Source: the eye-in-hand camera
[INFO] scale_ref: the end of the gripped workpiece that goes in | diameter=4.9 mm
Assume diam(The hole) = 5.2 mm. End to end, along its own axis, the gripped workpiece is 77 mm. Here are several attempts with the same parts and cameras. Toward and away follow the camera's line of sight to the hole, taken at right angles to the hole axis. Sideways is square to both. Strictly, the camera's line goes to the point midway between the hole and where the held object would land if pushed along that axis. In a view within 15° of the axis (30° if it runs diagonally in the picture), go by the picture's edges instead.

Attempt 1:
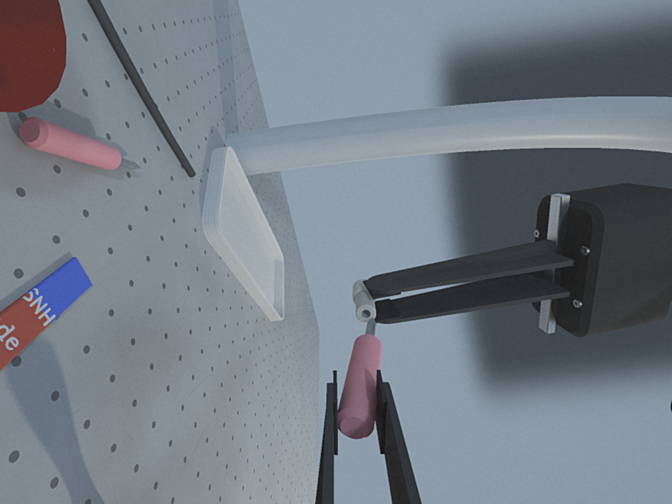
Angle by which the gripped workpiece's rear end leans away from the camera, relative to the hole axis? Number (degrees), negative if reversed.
-2

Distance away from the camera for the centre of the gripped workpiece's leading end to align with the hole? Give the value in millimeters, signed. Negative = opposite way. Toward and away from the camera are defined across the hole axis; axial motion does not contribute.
-3

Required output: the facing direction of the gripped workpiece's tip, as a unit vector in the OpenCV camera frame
[0.18, -0.31, 0.93]

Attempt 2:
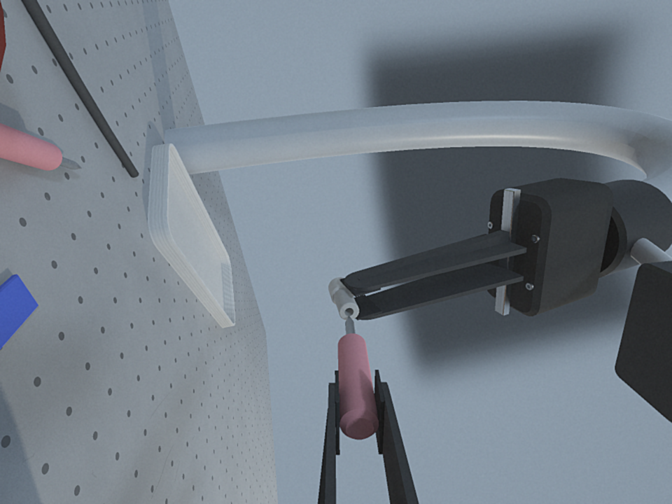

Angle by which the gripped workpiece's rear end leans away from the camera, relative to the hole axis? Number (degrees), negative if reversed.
-3

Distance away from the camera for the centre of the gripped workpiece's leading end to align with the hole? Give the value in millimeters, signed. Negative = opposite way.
-2

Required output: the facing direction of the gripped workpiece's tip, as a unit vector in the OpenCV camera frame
[-0.01, -0.32, 0.95]

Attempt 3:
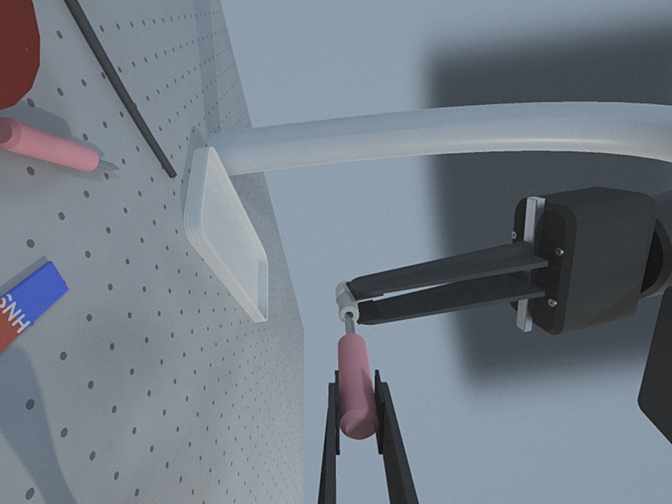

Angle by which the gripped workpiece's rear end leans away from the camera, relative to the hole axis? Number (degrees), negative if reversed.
0

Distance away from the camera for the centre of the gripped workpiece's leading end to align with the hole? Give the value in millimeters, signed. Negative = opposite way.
0

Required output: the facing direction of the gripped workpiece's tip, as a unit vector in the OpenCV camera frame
[-0.01, -0.32, 0.95]

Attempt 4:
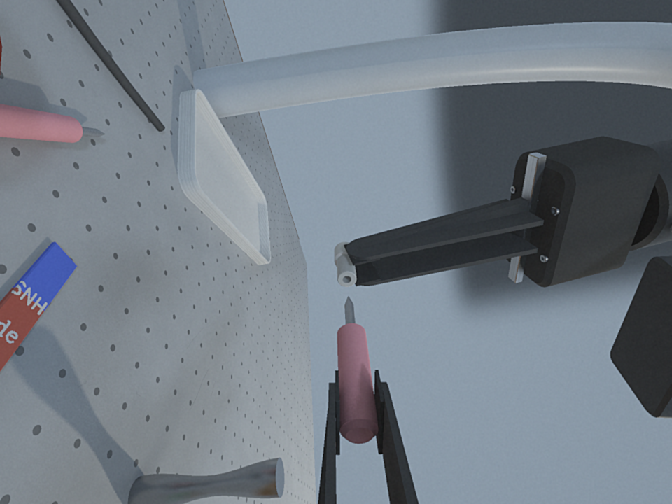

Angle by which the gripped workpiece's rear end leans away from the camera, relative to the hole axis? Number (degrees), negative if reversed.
0

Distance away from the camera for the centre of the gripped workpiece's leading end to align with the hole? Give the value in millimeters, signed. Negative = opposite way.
1

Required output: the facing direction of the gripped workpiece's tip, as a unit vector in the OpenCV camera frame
[-0.02, -0.51, 0.86]

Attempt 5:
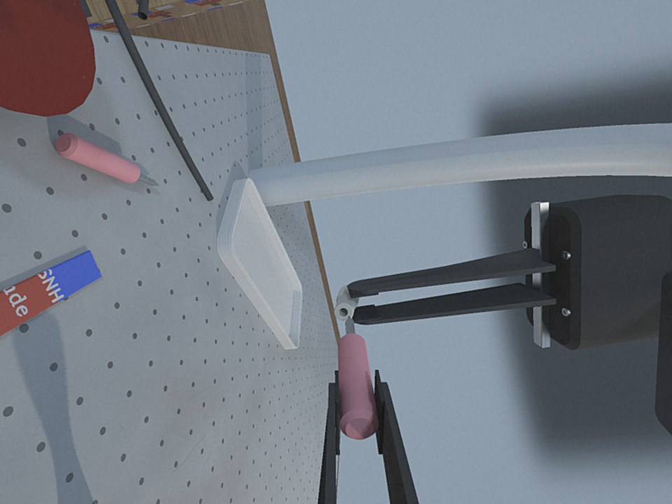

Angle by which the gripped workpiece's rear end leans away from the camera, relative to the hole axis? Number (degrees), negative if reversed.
5

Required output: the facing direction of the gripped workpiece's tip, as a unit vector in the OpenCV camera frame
[-0.01, -0.32, 0.95]

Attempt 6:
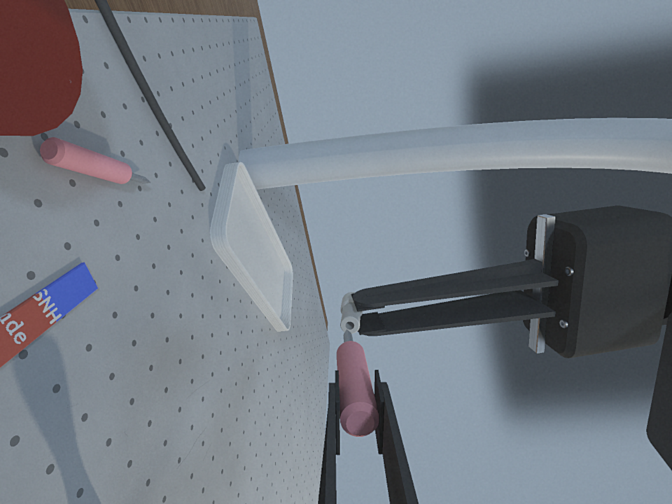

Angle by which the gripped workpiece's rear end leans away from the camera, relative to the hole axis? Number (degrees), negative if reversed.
-6

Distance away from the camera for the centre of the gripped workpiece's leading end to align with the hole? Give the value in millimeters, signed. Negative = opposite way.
0

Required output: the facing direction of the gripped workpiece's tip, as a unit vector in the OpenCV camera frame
[-0.03, -0.19, 0.98]

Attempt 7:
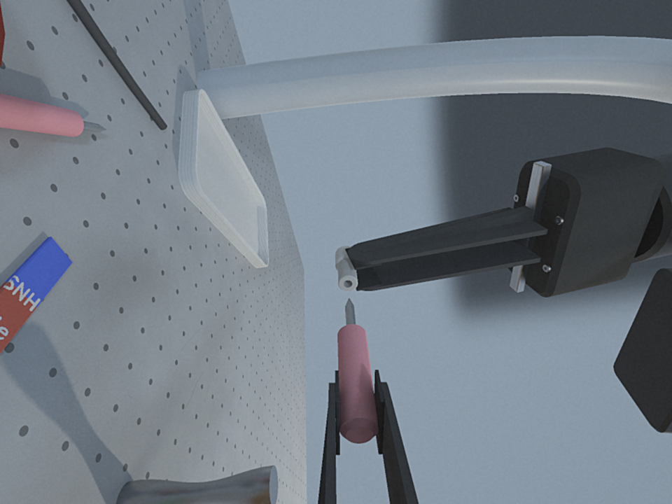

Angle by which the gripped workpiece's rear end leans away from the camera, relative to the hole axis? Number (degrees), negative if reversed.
0

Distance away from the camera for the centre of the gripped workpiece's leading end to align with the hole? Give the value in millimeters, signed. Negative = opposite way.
0

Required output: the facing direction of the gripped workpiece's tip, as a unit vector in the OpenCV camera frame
[-0.01, -0.49, 0.87]
